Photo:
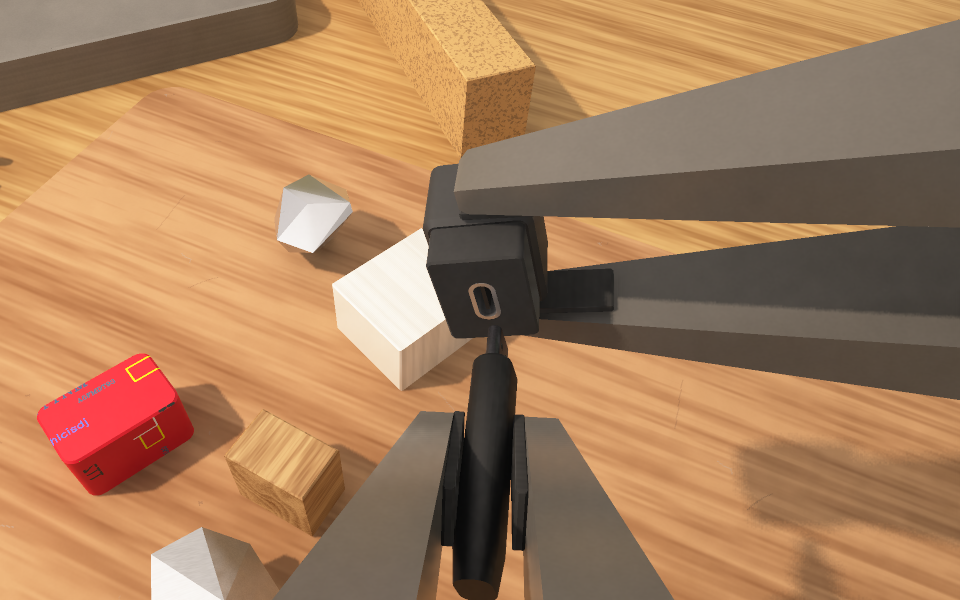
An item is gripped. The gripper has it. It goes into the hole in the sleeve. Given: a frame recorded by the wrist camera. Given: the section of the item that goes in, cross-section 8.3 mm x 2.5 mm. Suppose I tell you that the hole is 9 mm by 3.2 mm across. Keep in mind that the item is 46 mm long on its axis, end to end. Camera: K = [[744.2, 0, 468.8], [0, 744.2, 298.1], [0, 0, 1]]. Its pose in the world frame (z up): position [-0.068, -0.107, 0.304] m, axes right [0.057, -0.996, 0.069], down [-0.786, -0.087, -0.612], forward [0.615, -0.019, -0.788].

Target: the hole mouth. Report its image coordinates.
[485, 301]
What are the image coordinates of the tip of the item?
[498, 338]
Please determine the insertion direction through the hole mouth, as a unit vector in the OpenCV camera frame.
[0.07, -0.79, 0.61]
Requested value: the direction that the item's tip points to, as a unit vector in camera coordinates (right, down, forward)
[0.10, -0.75, 0.65]
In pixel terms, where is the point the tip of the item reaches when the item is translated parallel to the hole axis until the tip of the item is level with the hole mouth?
[499, 321]
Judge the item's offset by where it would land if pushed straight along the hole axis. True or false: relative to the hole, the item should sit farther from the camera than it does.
False
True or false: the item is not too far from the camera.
False
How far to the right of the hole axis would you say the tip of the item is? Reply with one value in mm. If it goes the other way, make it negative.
3
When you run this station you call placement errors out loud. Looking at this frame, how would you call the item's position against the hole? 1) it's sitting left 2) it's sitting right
2
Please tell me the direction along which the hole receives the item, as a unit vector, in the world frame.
[1.00, -0.01, 0.00]
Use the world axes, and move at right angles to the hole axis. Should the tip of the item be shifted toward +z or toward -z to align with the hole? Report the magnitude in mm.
+z, 6 mm
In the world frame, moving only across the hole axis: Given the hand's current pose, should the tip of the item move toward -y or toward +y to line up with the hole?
+y
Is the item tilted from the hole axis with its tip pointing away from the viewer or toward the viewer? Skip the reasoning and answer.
away
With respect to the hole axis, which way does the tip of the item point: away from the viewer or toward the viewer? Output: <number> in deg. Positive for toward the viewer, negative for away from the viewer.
-3
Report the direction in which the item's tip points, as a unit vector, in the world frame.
[1.00, -0.04, -0.05]
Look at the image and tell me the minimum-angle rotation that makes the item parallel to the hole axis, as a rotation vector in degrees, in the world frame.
[0, -3, 2]
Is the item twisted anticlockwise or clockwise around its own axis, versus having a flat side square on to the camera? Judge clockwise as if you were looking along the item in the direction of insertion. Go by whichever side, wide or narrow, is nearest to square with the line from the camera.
anticlockwise
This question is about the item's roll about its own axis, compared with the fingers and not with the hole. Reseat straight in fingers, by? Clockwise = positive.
+14°
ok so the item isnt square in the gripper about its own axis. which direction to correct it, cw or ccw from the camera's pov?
cw
